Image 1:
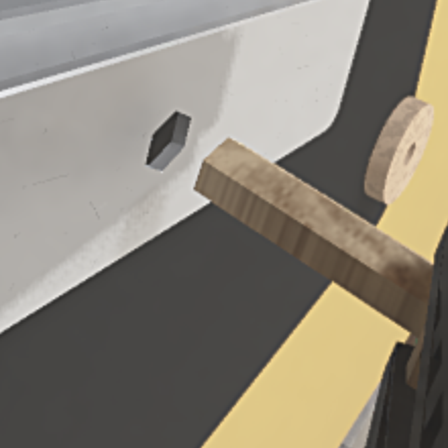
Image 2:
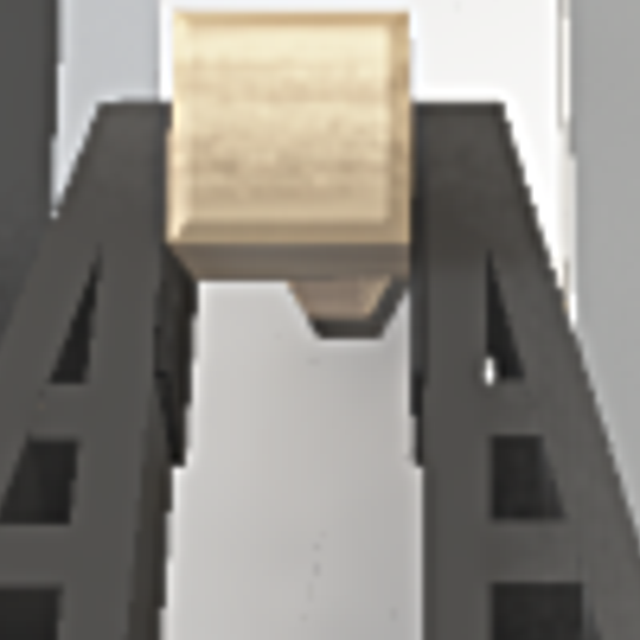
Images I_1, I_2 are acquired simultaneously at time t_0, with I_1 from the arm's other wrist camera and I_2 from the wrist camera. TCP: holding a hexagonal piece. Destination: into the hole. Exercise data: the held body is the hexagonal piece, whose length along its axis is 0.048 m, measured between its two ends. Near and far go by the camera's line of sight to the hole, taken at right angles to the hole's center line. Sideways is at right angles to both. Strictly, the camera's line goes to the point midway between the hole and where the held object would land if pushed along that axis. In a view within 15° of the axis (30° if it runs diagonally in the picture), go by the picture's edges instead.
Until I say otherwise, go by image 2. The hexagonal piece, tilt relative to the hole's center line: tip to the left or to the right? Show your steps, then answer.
Tip at (337, 262)
30 mm back along its center line: (310, 184)
If it were straight, that would be at (269, 144)
The difference has a component of 41.7 px to the right
At about 17.63 px/mm, that's 41.7 / 17.63 = 2.4 mm
Its rear end leans asin(2.4 / 30) = 5° that way, so its tip points to the left
Answer: left
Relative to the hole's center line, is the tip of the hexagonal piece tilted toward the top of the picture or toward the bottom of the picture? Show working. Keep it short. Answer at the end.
Tip at (337, 262)
30 mm back along its center line: (310, 184)
If it were straight, that would be at (269, 144)
The difference has a component of 40.2 px toward the bottom of the picture
At about 17.21 px/mm, that's 40.2 / 17.21 = 2.3 mm
Its rear end leans asin(2.3 / 30) = 4° that way, so its tip points toward the top of the picture
Answer: up
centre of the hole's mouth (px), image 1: (168, 141)
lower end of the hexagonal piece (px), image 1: (218, 165)
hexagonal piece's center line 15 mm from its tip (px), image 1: (314, 228)
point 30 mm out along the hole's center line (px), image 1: (377, 241)
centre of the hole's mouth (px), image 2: (350, 285)
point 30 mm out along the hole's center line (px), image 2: (287, 177)
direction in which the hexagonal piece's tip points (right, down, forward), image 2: [0.00, 0.25, 0.97]
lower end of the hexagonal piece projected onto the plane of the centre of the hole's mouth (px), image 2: (351, 286)
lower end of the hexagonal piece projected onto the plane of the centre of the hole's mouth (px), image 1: (168, 142)
